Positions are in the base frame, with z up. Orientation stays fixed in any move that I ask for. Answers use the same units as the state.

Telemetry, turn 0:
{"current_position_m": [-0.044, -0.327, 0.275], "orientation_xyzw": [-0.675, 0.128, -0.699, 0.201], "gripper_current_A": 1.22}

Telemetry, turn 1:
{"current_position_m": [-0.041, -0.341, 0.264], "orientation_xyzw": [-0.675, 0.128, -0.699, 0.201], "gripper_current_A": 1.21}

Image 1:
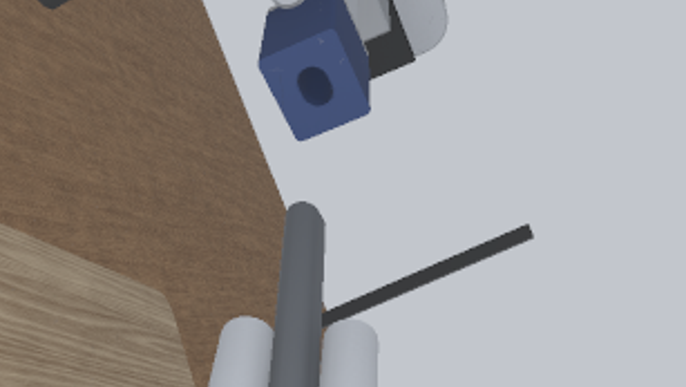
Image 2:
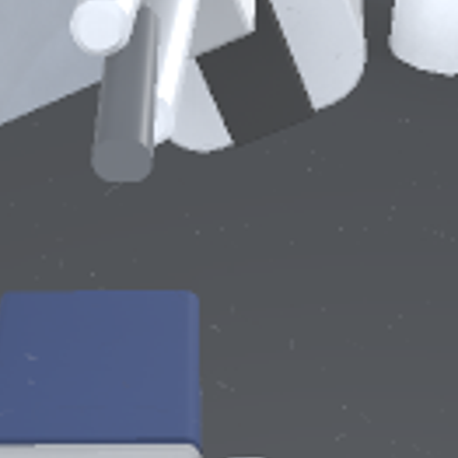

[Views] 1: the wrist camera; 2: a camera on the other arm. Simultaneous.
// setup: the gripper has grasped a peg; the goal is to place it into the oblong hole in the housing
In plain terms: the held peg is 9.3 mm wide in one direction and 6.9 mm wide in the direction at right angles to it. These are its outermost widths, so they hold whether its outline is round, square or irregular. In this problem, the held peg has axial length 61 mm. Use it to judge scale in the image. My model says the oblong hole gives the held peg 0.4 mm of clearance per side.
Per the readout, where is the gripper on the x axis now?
-0.041 m
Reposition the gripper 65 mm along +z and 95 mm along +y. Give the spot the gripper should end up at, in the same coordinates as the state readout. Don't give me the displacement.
[-0.041, -0.246, 0.329]
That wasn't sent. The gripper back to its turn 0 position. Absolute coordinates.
[-0.044, -0.327, 0.275]
